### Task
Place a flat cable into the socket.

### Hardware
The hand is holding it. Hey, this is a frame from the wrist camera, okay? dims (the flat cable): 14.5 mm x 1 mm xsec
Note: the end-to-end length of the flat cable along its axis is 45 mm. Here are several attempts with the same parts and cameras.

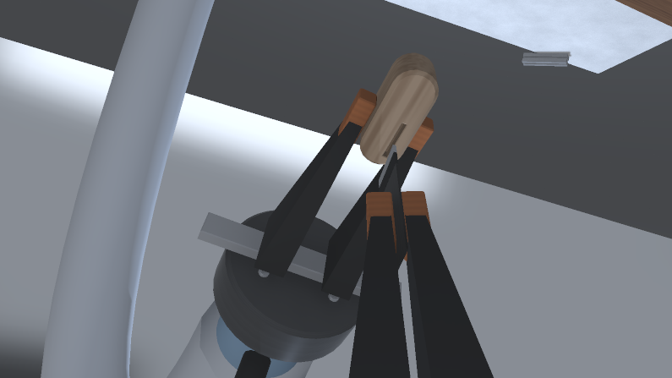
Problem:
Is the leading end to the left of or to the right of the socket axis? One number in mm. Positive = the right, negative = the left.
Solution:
-2.6
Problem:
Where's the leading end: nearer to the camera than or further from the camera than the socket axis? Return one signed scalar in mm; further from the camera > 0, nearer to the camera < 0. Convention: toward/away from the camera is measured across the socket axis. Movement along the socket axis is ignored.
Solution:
-5.2
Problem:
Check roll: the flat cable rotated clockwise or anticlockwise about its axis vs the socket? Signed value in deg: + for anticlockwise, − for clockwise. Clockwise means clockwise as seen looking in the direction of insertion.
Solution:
+9
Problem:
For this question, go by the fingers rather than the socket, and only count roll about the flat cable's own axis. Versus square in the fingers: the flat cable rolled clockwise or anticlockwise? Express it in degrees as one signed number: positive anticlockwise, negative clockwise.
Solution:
-18
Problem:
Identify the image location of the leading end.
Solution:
[387, 163]
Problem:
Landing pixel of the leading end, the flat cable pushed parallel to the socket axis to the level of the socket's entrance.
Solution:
[386, 128]
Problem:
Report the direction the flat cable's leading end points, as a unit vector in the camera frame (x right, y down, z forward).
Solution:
[-0.01, -0.57, 0.82]
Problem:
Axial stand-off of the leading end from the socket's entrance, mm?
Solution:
22.1 mm

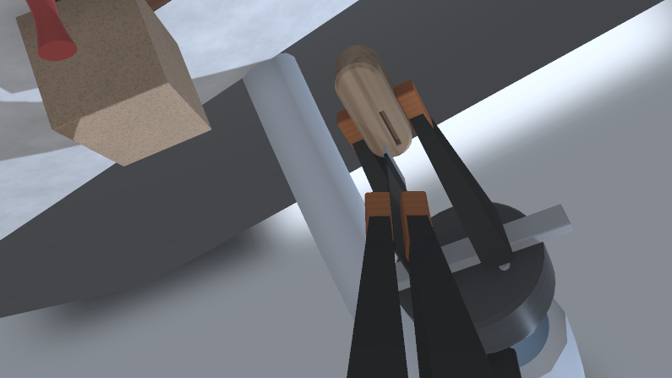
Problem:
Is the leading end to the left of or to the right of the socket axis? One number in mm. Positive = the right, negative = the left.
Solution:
-0.1
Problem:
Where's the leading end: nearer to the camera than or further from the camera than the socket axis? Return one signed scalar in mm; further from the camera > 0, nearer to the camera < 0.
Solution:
-0.2
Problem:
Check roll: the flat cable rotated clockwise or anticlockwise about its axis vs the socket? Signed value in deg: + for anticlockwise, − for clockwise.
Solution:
0
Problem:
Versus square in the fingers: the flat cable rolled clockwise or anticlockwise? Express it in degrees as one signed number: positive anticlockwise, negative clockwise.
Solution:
+25
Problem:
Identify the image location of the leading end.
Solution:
[394, 163]
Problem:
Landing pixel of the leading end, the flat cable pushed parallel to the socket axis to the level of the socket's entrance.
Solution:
[390, 128]
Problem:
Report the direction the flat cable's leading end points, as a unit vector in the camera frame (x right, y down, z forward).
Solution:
[-0.01, -0.57, 0.82]
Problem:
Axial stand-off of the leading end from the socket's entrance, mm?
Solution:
21.5 mm

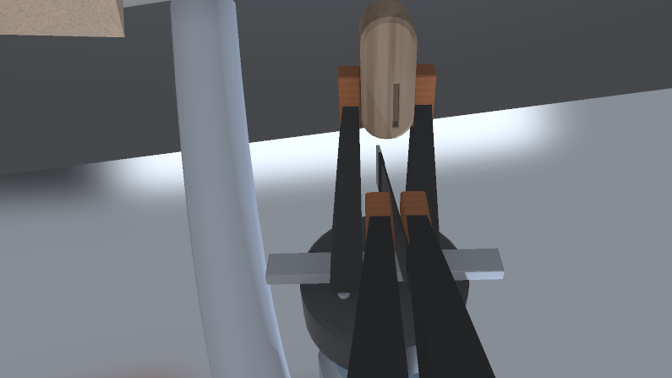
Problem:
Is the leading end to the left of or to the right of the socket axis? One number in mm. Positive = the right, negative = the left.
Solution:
-7.5
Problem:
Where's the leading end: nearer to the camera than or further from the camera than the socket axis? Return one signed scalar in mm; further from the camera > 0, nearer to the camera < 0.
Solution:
+17.1
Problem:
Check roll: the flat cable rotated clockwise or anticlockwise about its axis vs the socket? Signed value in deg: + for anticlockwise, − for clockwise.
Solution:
0
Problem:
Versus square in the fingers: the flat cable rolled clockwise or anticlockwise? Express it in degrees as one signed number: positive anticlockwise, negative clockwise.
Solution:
0
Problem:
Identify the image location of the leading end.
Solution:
[377, 164]
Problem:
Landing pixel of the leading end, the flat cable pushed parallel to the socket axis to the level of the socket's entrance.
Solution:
[377, 154]
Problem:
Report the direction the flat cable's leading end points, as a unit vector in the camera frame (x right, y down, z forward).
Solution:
[-0.13, -0.56, 0.82]
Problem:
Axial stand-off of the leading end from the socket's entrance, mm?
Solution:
5.4 mm

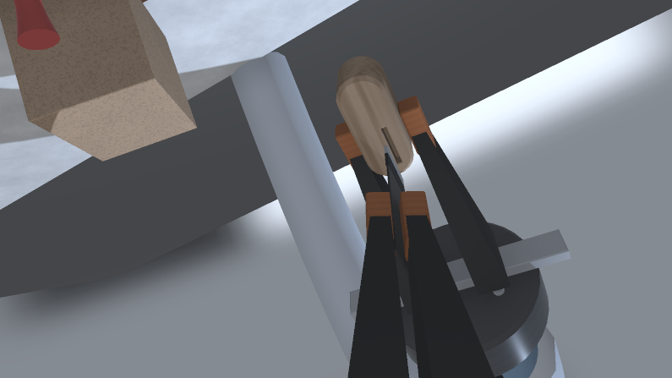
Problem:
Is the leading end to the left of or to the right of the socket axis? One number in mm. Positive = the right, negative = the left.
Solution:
0.0
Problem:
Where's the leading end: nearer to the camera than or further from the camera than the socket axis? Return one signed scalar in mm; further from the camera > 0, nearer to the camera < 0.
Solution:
-0.1
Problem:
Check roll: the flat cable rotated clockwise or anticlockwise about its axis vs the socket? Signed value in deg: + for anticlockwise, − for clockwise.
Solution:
0
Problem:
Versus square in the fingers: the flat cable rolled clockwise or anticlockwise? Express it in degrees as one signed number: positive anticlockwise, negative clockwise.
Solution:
+22
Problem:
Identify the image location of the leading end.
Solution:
[393, 163]
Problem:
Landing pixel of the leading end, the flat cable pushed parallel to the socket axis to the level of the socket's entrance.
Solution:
[391, 145]
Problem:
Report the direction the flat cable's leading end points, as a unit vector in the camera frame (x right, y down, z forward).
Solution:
[-0.01, -0.57, 0.82]
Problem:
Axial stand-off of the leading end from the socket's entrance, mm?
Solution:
10.1 mm

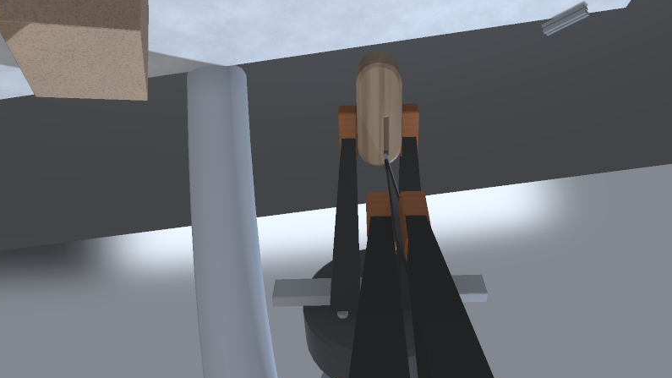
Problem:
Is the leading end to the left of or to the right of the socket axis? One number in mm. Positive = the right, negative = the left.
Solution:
0.0
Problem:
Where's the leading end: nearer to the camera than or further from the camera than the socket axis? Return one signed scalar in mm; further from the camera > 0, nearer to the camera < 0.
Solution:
0.0
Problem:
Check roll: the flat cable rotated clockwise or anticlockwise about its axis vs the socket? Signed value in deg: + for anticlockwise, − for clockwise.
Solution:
+16
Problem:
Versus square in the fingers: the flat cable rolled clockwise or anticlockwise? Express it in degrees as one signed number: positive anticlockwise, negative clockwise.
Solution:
+16
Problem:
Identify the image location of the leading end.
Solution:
[391, 173]
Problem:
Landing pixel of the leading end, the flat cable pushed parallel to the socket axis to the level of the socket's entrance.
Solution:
[386, 136]
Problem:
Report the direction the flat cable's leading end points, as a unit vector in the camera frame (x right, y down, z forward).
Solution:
[-0.01, -0.45, 0.90]
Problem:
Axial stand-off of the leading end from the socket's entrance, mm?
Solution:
29.2 mm
